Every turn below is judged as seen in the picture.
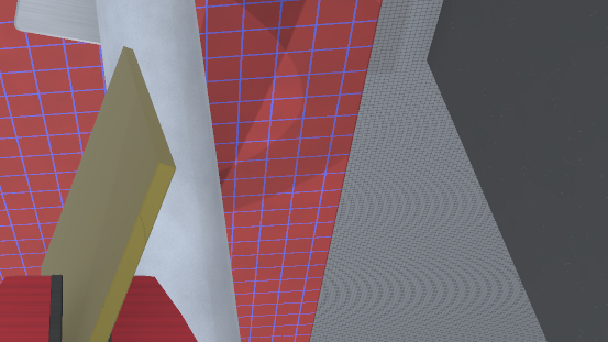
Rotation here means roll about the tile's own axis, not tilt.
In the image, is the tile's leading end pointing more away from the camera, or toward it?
Away
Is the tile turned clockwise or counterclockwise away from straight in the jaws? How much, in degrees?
19.7° clockwise
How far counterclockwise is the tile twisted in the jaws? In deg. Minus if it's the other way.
-19.7
